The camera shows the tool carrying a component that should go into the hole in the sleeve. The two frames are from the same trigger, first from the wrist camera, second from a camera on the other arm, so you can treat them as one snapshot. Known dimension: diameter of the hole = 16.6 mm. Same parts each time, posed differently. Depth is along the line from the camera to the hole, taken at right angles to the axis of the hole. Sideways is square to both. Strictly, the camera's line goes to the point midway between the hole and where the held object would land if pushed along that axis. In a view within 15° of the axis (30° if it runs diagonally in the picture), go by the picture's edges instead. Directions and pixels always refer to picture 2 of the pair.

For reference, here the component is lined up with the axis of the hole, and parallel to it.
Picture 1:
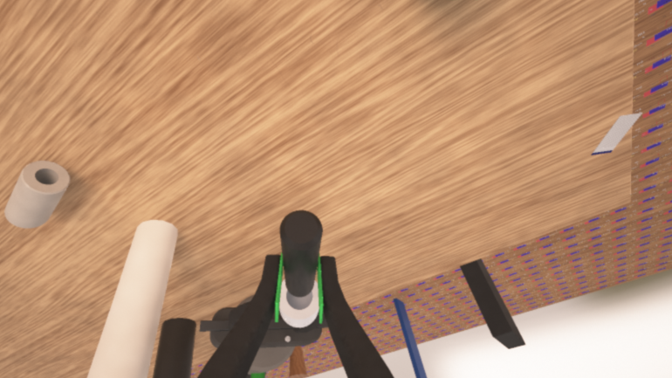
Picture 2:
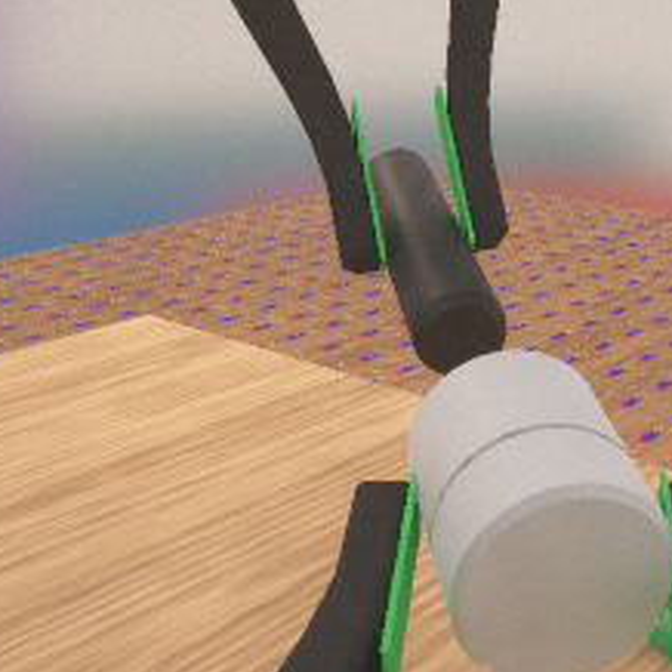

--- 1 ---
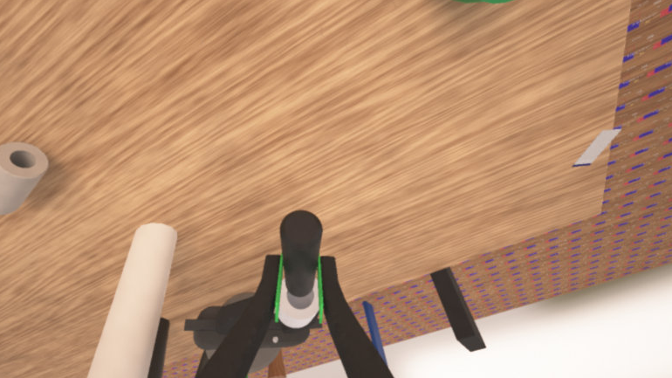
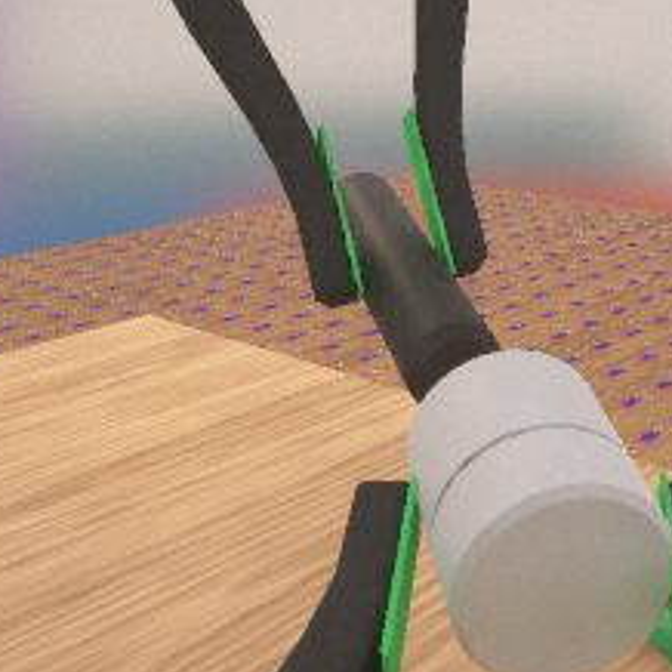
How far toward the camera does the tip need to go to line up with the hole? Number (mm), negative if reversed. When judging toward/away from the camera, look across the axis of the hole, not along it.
1
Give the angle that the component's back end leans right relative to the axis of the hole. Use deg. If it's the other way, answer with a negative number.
-5

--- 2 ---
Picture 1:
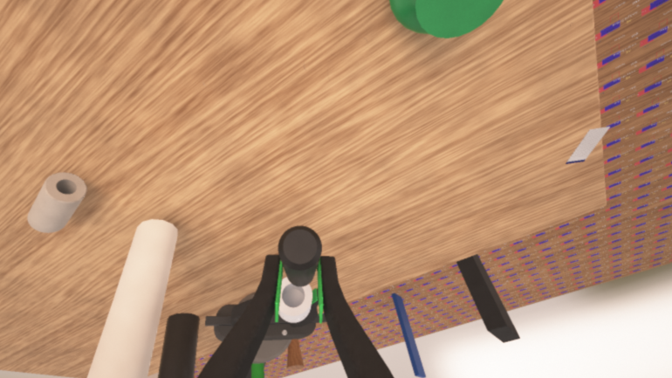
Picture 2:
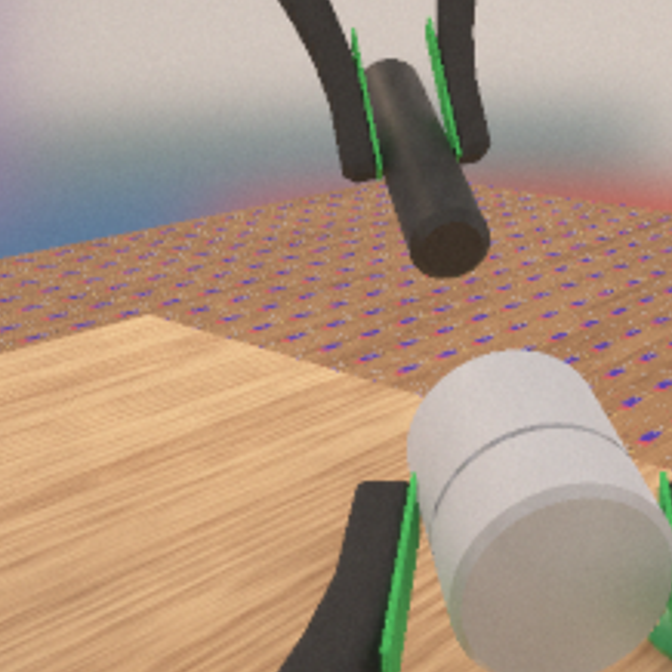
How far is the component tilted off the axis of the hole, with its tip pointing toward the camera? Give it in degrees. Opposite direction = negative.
-9

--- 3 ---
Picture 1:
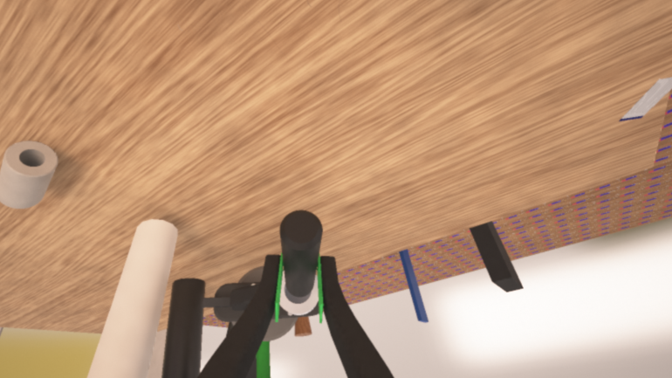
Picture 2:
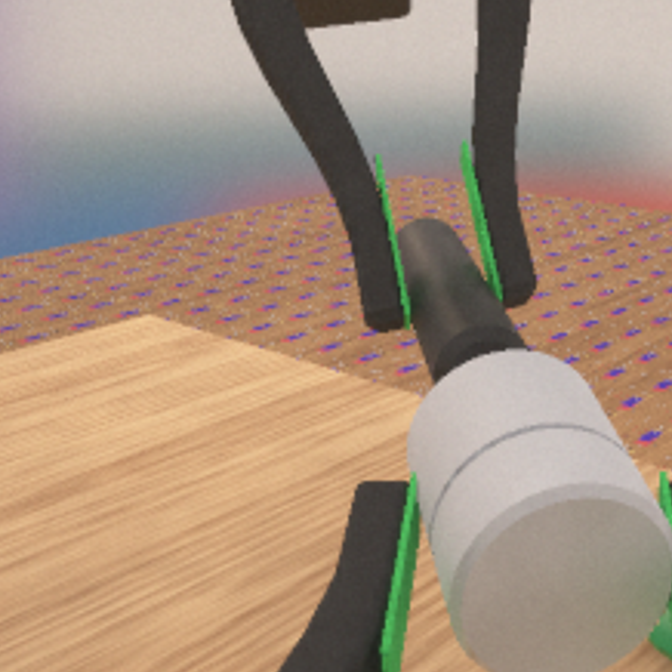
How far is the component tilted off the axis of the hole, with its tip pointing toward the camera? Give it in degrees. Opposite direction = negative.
9
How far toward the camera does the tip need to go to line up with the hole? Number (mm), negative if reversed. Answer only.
2

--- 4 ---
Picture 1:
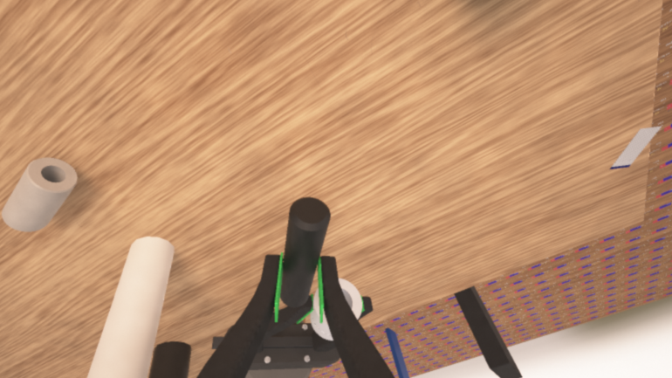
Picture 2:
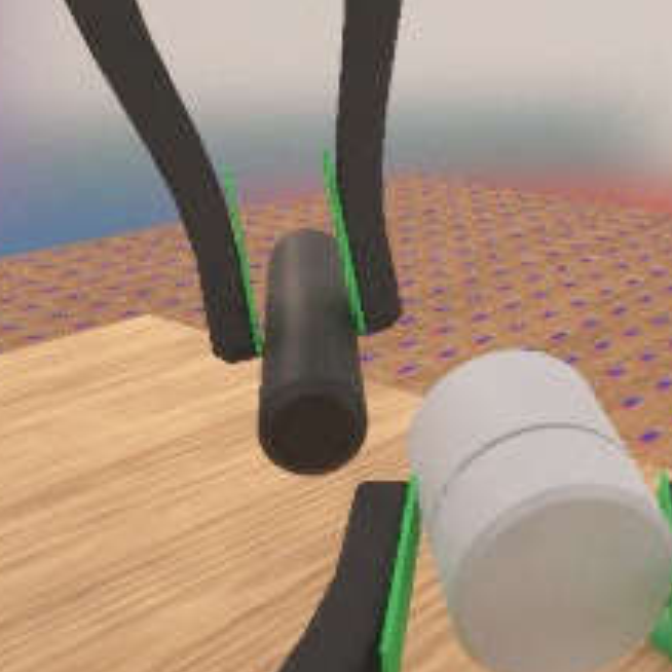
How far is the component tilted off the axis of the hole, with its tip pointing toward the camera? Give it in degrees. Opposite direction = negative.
6
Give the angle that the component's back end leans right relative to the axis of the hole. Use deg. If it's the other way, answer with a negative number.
2
